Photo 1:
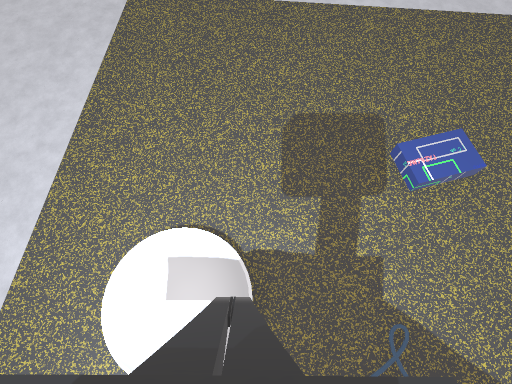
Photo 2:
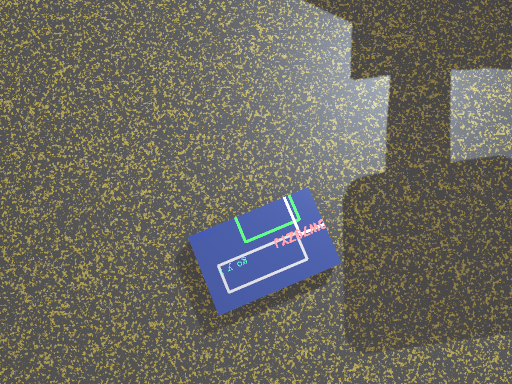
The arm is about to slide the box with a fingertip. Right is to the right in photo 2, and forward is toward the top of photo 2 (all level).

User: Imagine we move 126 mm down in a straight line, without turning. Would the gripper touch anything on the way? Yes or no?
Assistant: No
